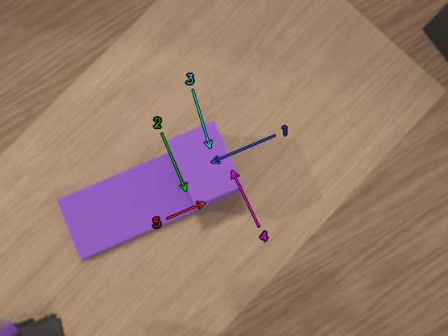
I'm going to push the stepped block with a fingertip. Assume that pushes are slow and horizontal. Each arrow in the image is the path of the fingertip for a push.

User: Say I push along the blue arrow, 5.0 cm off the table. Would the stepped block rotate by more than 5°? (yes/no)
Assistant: no
